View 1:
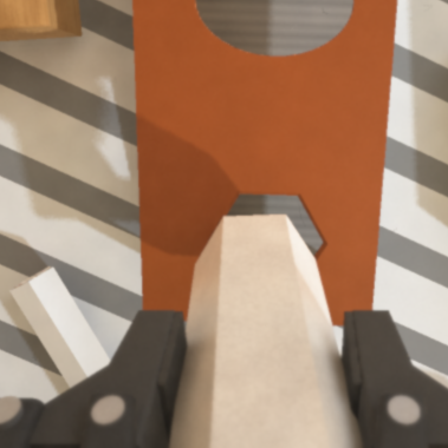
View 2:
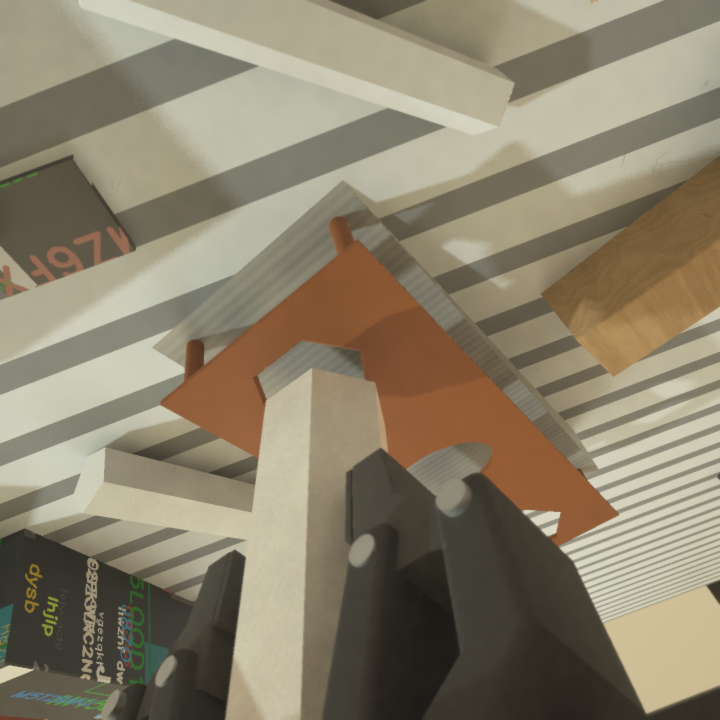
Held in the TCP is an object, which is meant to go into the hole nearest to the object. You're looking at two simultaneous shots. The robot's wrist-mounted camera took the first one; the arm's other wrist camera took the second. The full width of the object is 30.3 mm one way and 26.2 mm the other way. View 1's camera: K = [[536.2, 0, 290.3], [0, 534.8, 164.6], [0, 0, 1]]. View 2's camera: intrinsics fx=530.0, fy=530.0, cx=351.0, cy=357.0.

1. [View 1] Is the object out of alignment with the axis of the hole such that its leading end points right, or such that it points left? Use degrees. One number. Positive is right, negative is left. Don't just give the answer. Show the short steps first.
Leading end at (255, 260)
50 mm back along its center line: (264, 414)
If it were straight, that would be at (236, 385)
The difference has a component of 32.1 px right
At about 6.04 px/mm, that's 32.1 / 6.04 = 5.3 mm
Its back end leans asin(5.3 / 50) = 6° that way, so its leading end points left
Answer: -6

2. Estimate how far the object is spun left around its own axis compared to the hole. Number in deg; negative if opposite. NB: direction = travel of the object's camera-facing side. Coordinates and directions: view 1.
2

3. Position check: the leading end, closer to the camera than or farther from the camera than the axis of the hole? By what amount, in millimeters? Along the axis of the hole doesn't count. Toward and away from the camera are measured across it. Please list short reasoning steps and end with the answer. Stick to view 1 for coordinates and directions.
View 1: leading end at (255, 260), hole at (267, 242)
View 2: leading end at (327, 410), hole at (314, 386)
Let g be the gap along the axis, d the offset away from view 1's camera, and s the offset to the right in view 1
s ≈ -2.5 mm
In view 1 it looks 4.8 mm out along the axis: 0.38 g + 0.92 d + 0.02 s = 4.8
In view 2 it looks 6.4 mm out along the axis: 0.7 g - 0.63 d + 0.34 s = 6.4
Solving: g = 11.0 mm, d = 0.7 mm
Answer: 0.7 mm farther

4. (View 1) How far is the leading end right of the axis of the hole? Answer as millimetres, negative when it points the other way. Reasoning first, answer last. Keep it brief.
Leading end at (255, 260), hole at (267, 242)
Gap along the axis ≈ 10.9 mm
Pushed straight in, it lands at (258, 243)
Its miss has a component of 9.0 px left
Scale that way ≈ 3.65 px/mm
Offset = 9.0 / 3.65 = 2.5 mm
Answer: -2.5

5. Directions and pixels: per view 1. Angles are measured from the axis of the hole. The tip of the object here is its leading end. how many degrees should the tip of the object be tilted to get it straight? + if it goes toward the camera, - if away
-6°

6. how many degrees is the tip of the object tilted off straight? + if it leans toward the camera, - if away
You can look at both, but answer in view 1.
+6°
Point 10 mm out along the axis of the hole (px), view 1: (265, 257)
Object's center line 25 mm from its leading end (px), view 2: (327, 496)
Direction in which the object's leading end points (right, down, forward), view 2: [-0.03, -0.64, 0.77]
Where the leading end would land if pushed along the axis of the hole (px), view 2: (320, 380)
